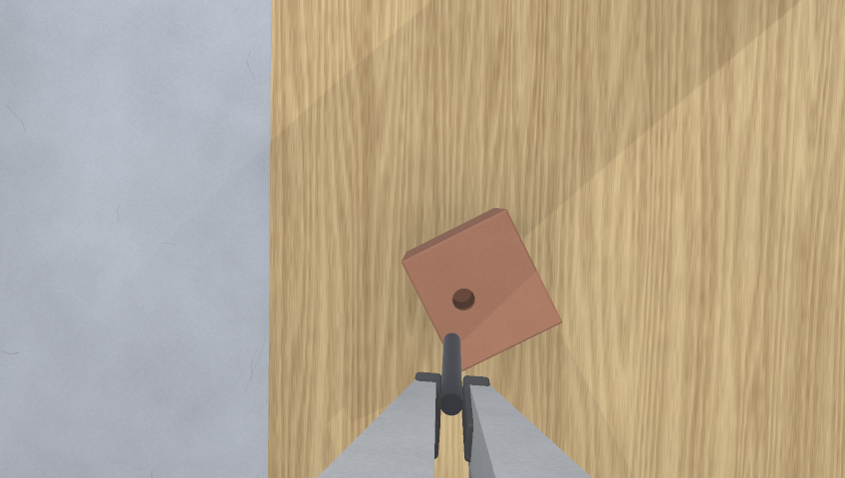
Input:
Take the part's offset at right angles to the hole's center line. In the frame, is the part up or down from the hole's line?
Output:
It's down from the line in the frame.

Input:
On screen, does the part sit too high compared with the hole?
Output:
No

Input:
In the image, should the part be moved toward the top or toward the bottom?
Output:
Top

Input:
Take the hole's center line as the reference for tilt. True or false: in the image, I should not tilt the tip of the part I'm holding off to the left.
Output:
False

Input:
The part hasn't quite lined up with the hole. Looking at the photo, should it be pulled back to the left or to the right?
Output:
It should be pulled back to the right.

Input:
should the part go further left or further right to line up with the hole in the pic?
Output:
further right

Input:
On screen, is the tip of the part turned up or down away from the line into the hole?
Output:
up

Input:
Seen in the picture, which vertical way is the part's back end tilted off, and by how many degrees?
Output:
Down, 3.8°
